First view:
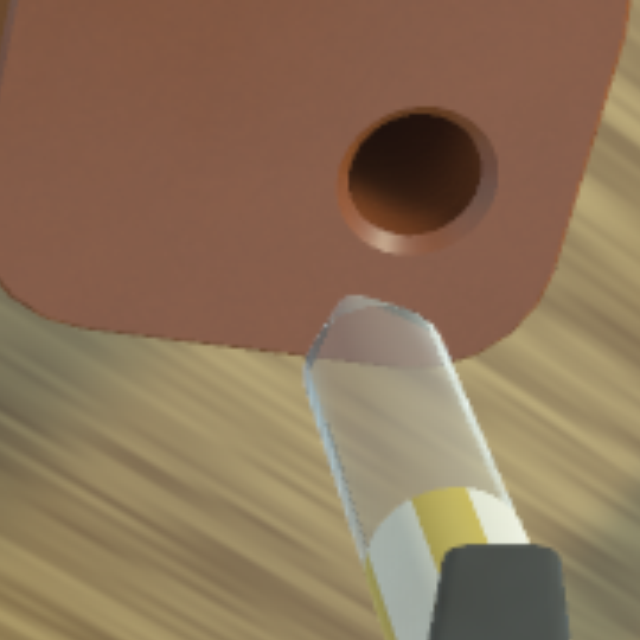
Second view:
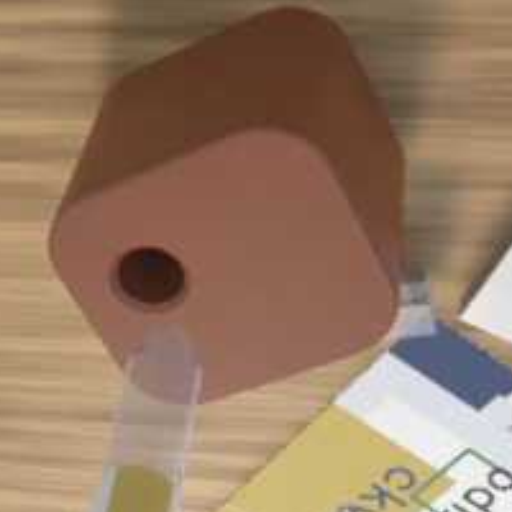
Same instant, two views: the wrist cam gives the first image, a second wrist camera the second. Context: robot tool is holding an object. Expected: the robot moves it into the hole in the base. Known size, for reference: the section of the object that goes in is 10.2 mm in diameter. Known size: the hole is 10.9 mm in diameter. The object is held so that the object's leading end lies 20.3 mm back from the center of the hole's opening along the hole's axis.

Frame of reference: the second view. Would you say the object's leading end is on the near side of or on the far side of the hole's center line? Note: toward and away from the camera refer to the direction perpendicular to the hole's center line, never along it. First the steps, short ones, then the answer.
The second view: tip at [172, 330], hole at [149, 279]
The first view: tip at [353, 310], hole at [417, 181]
Let g be the gap along the axis, d the offset away from the second view's camera, and s the offset to the right in the second view
s ≈ 5.3 mm
In the second view it looks 6.0 mm out along the axis: 0.58 g + 0.81 d - 0.02 s = 6.0
In the first view it looks -8.0 mm across the axis (right is positive): 0.97 d - 0.23 s = -8.0
Solving: g = 20.3 mm, d = -7.0 mm
=> Near side
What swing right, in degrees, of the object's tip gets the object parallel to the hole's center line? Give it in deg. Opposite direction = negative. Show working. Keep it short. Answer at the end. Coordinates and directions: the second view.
Tip at [172, 330]
30 mm back along its center line: [142, 475]
If it were straight, that would be at [136, 471]
The difference has a component of 6.2 px right
At about 7.95 px/mm, that's 6.2 / 7.95 = 0.8 mm
Its rear end leans asin(0.8 / 30) = 2° that way, so its tip points left
=> 2
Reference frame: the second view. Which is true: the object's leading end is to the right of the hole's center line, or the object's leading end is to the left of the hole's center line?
Right
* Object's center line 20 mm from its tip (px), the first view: [404, 448]
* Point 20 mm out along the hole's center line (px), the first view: [470, 303]
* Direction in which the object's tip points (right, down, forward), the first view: [-0.21, -0.43, 0.88]
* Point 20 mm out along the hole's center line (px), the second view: [127, 356]
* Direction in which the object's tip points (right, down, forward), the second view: [0.17, -0.62, 0.77]
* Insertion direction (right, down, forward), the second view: [0.19, -0.60, 0.78]
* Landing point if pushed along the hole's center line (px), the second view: [192, 253]
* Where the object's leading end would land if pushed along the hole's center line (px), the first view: [308, 185]
